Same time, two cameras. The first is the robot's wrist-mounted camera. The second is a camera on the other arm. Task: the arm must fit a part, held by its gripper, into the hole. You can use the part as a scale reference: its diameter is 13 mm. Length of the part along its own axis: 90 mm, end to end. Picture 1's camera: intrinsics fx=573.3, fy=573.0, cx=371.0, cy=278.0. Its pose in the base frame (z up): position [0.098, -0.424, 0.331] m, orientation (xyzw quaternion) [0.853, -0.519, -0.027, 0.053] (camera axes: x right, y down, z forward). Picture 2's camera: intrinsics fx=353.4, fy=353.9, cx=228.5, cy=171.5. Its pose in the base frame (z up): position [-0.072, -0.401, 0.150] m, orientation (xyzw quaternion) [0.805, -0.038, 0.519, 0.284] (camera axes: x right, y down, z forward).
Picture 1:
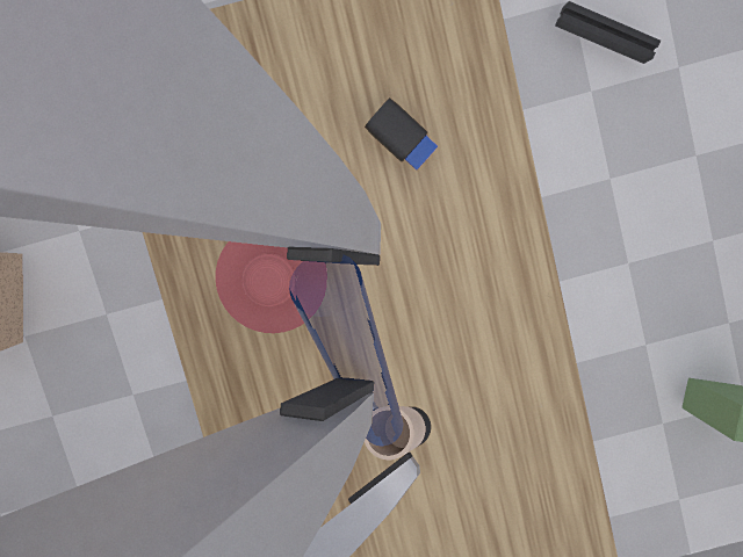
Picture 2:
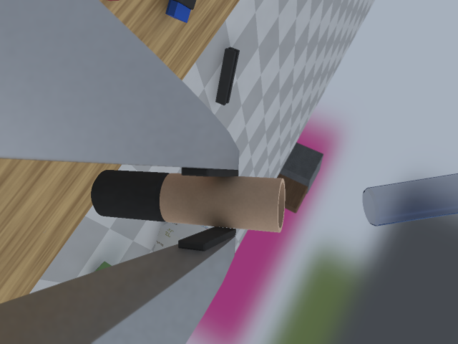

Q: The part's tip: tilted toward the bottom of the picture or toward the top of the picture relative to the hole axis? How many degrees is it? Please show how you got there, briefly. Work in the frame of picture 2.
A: Tip at (368, 207)
20 mm back along its center line: (429, 197)
If it were straight, that would be at (435, 211)
The difference has a component of 13.9 px toward the top of the picture
At about 3.09 px/mm, that's 13.9 / 3.09 = 4.5 mm
Its rear end leans asin(4.5 / 20) = 13° that way, so its tip points toward the bottom of the picture
=> down, 13 degrees

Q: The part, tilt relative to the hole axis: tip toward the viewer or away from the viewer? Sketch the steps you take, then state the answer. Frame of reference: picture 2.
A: If it were straight, the part would be seen about 96° from end-on
It's seen about 107° from end-on
Its rear end leans 107 - 96 = 11° away from the viewer, so its tip points toward the viewer
=> toward

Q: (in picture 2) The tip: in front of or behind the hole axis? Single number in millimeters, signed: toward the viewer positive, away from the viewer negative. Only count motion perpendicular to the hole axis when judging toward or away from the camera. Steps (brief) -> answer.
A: Tip at (368, 207), hole at (281, 205)
Gap along the axis ≈ 28.4 mm
Pushed straight in, it lands at (283, 201)
Its miss has a component of 1.5 px away from the viewer
Scale that way ≈ 0.36 px/mm
Offset = 1.5 / 0.36 = 4.2 mm
=> -4.2
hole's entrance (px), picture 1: (388, 432)
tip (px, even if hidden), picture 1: (382, 425)
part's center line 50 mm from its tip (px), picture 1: (359, 367)
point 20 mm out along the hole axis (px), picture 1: (378, 435)
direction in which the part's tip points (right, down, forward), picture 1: [0.13, 0.50, 0.86]
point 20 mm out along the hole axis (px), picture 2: (342, 209)
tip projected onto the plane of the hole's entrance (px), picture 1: (396, 423)

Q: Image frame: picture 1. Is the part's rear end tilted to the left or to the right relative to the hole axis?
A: right

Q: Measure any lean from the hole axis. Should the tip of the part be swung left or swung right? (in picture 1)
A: It should be swung right.

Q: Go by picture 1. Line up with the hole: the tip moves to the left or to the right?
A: left
